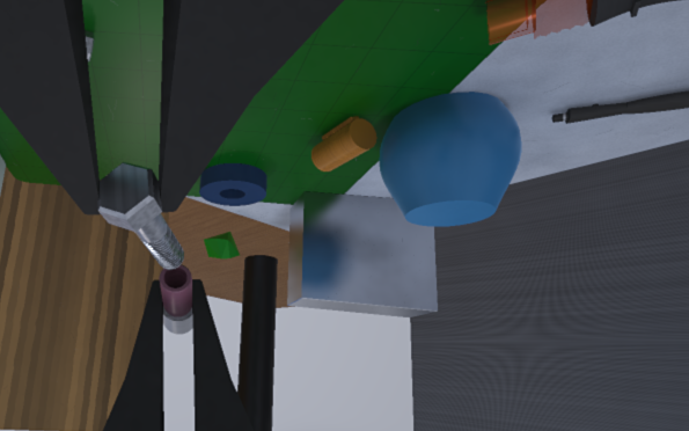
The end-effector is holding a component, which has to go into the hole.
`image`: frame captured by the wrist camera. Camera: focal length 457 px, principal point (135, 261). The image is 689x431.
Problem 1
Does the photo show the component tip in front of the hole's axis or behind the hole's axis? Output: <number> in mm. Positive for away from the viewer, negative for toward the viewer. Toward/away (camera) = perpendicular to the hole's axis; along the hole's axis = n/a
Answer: -7
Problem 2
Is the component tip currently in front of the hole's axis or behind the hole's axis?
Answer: in front
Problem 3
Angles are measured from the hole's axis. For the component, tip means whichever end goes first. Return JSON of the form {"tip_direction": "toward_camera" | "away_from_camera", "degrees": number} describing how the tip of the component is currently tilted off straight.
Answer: {"tip_direction": "away_from_camera", "degrees": 4.6}
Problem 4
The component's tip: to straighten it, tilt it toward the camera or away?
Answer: Toward, by 4.6°.
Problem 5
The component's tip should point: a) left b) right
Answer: a
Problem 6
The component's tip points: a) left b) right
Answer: b
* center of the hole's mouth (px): (175, 277)
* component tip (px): (171, 256)
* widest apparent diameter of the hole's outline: 23 px
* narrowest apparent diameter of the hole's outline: 21 px
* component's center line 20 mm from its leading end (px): (150, 227)
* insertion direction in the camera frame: [0.12, 0.46, 0.88]
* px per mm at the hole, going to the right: 2.9
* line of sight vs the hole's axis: 25.5°
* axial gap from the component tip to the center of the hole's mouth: 30 mm
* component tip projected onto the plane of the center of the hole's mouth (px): (175, 297)
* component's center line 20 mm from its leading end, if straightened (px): (167, 219)
